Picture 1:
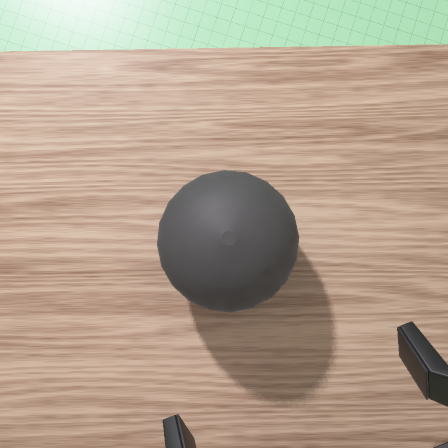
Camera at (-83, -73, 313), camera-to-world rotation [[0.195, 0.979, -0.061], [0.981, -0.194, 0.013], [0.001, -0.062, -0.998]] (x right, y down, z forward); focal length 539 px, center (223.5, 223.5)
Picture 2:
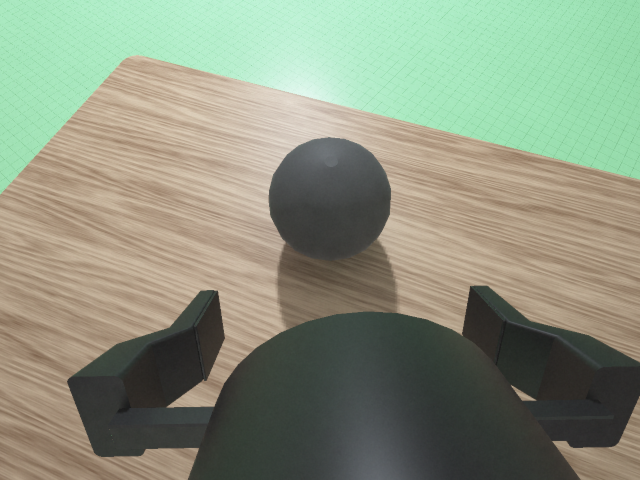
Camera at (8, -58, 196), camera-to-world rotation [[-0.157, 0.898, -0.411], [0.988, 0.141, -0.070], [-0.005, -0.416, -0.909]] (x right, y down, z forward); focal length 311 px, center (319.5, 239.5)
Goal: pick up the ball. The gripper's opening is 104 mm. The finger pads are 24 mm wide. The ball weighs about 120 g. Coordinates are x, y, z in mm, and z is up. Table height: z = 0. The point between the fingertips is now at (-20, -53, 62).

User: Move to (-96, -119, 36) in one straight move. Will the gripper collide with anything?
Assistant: Yes.

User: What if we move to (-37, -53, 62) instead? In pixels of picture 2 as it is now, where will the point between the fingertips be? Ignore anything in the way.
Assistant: (349, 275)

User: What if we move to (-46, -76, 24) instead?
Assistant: (306, 275)

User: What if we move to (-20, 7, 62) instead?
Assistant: (488, 335)

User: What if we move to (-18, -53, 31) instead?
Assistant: (339, 329)
